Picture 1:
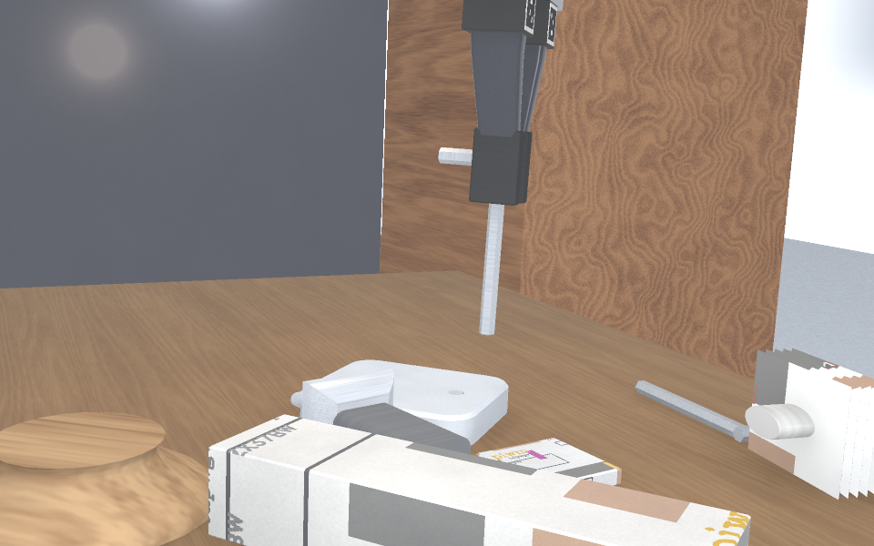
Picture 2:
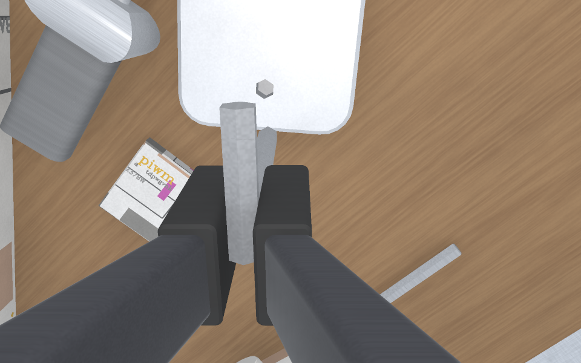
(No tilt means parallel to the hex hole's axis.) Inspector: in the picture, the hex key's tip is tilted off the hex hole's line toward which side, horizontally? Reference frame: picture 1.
Left
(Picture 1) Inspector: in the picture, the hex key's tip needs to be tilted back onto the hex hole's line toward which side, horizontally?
Right
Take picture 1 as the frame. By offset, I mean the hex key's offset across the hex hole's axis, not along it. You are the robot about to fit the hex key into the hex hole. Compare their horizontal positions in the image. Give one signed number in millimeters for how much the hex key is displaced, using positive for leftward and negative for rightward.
-11 mm
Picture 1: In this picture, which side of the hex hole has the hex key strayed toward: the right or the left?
It has strayed toward the right.
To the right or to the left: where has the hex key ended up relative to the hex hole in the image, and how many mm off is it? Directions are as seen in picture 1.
To the right, 11 mm
